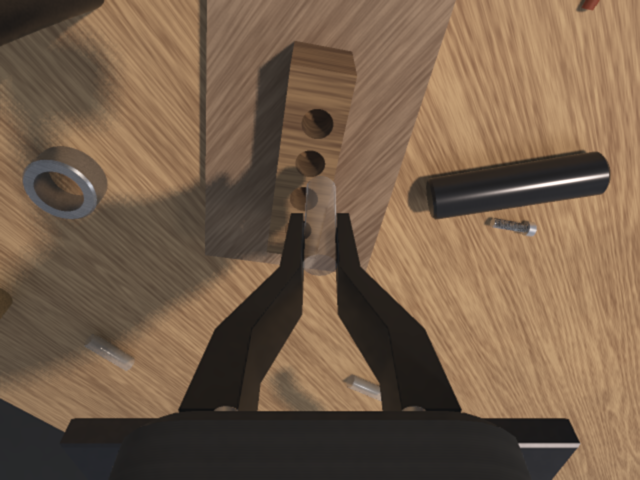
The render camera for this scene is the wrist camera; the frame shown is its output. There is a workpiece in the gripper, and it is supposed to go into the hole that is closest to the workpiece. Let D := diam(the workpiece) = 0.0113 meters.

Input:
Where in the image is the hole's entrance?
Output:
[310, 164]
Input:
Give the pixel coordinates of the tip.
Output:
[321, 186]
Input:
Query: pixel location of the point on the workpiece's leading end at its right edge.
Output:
[333, 186]
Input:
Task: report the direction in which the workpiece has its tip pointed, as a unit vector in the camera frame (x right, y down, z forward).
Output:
[0.01, -0.74, 0.67]
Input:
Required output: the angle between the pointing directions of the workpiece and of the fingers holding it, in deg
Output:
9
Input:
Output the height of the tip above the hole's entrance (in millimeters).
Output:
24
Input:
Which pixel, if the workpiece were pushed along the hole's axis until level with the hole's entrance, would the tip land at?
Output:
[320, 156]
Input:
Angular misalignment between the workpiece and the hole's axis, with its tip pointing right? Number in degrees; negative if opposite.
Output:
0
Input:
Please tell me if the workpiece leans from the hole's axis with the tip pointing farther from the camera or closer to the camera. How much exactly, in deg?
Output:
9° closer
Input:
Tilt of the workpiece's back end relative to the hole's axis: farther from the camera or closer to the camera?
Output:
Farther
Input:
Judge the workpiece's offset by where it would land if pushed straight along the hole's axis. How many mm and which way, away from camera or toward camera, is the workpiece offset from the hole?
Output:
4 mm toward the camera.
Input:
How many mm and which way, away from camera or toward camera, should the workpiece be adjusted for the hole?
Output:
4 mm away from the camera.
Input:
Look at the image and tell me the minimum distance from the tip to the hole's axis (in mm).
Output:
6
